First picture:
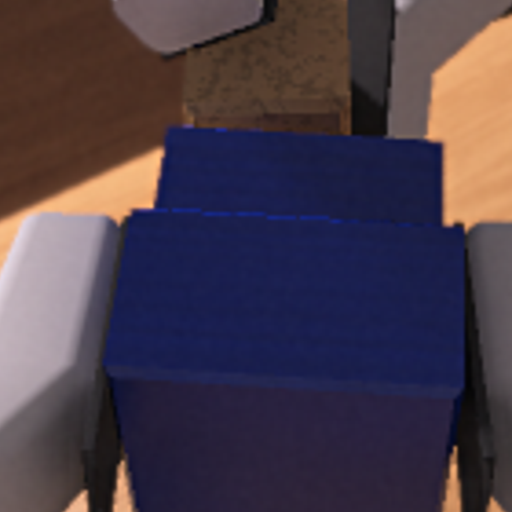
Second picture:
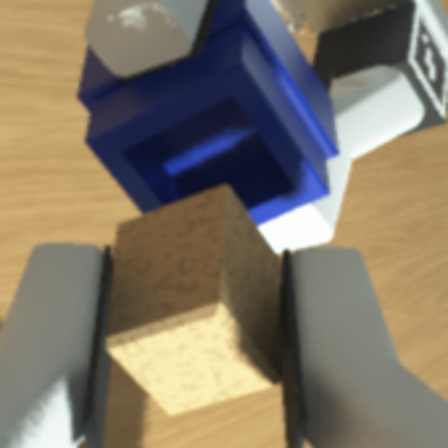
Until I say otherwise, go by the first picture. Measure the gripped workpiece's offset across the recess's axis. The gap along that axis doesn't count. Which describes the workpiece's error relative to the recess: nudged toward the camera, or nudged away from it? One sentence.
It's nudged away from the camera.

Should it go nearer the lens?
Yes

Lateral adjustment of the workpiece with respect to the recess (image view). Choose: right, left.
Right

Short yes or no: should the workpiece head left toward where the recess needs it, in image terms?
No

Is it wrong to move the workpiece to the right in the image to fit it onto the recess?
No

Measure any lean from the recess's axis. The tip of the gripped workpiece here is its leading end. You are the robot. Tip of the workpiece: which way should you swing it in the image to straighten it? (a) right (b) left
b

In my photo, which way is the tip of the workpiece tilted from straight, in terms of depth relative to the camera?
Toward the camera

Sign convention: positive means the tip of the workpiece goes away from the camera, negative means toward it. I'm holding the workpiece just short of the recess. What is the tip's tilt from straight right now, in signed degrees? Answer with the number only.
-6

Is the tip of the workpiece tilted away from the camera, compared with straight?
No
